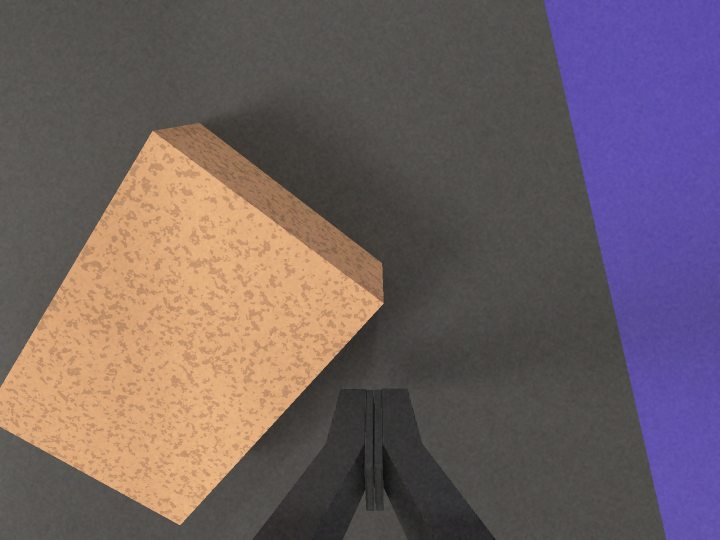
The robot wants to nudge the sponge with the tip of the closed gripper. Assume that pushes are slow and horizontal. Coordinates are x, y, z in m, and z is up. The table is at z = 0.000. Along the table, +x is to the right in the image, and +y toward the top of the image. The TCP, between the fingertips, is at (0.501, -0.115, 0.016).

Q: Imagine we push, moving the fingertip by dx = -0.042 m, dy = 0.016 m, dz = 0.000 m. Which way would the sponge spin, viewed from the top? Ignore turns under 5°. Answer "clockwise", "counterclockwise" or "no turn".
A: no turn

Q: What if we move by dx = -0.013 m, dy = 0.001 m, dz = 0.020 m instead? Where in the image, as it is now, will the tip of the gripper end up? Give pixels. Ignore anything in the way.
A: (317, 459)
